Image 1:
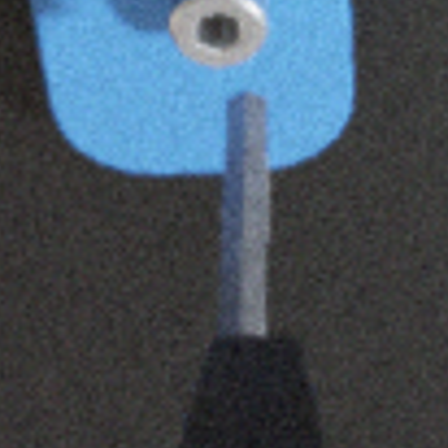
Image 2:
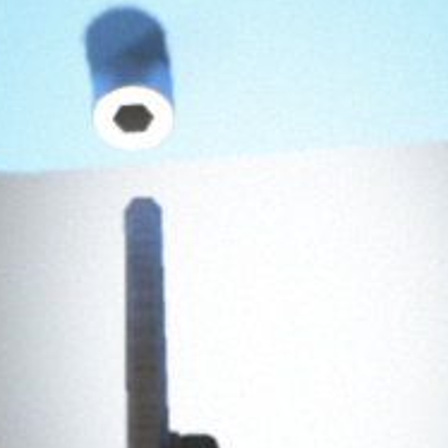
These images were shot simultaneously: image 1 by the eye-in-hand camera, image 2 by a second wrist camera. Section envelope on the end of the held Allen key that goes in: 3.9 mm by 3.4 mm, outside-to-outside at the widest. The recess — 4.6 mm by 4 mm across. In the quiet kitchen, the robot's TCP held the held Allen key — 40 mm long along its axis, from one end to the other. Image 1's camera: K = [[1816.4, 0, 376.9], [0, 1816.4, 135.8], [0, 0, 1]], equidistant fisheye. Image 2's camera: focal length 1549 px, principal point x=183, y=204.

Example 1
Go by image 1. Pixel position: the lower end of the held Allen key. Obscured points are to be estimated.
x=247, y=105
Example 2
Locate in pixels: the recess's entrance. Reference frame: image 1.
x=218, y=33
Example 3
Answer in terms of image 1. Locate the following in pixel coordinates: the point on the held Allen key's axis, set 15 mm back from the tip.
x=244, y=234
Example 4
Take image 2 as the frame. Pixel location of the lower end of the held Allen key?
x=143, y=207
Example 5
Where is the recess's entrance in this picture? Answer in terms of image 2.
x=133, y=118
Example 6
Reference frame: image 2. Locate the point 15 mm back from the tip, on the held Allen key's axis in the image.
x=145, y=317
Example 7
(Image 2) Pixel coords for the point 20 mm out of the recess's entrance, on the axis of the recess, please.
x=135, y=254
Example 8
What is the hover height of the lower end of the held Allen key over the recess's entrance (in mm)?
10.5
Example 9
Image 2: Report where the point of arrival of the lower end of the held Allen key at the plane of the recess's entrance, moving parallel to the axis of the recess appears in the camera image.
x=141, y=139
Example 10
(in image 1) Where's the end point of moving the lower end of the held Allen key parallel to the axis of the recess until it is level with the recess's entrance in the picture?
x=250, y=26
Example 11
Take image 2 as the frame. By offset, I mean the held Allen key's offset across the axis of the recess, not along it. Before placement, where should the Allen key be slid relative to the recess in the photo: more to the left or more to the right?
It should be slid more to the left.
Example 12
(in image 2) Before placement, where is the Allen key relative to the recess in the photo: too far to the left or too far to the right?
It's too far to the right.
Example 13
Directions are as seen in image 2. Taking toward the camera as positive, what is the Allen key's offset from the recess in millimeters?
-2.8 mm
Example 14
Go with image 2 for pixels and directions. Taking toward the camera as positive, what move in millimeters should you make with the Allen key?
2.8 mm
